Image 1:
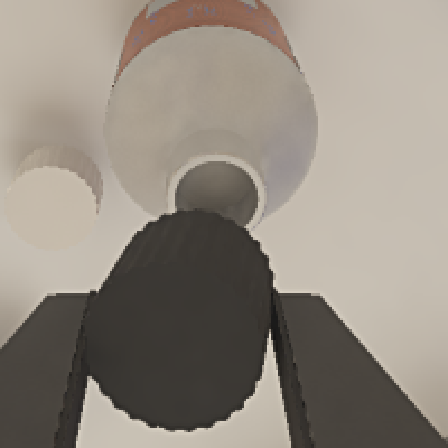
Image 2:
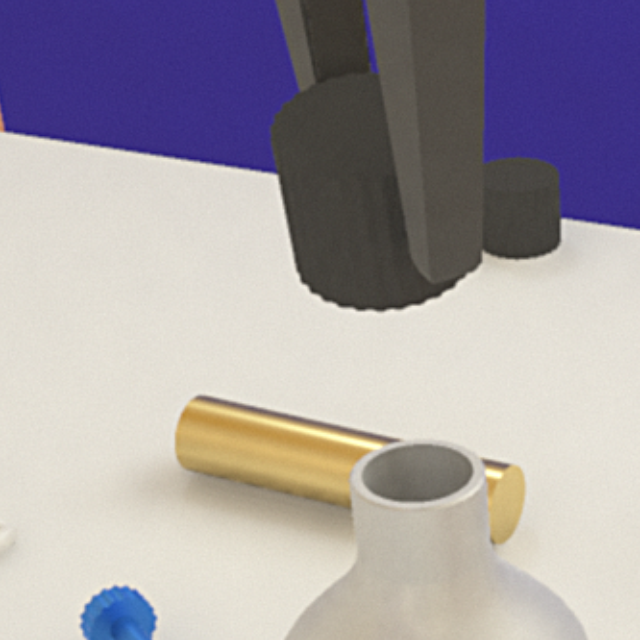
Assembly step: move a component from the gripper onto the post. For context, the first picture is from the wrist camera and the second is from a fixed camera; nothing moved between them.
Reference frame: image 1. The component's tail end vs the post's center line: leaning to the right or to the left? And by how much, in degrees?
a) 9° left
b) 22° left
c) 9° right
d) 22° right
a

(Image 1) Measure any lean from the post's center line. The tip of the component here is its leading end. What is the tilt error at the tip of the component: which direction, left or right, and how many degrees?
Right, 9°

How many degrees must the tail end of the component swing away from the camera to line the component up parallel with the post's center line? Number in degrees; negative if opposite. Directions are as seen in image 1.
7

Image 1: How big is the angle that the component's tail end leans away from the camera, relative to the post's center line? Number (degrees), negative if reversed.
-7

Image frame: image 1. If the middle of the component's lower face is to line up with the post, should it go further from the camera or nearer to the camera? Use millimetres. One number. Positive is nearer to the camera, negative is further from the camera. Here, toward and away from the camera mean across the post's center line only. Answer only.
-4

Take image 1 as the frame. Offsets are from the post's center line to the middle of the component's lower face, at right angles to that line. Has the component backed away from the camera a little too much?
No
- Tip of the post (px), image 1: [216, 199]
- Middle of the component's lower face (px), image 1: [195, 284]
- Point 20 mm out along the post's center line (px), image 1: [220, 248]
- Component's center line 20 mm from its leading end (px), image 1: [172, 347]
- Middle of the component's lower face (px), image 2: [385, 255]
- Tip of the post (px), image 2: [417, 472]
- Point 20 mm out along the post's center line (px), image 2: [406, 351]
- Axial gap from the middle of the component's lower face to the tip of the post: 37 mm
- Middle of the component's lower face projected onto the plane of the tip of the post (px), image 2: [407, 492]
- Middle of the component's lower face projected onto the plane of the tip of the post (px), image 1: [193, 183]
